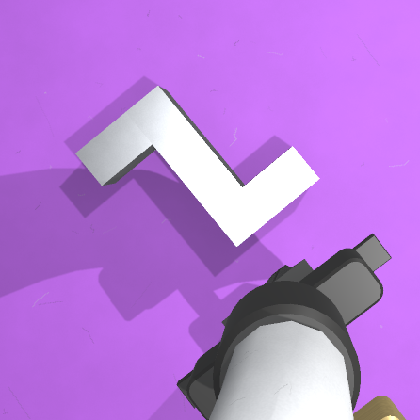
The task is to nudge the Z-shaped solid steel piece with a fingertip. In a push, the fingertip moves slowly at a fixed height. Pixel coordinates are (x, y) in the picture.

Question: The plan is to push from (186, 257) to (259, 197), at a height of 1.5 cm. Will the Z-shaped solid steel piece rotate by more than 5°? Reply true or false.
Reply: true
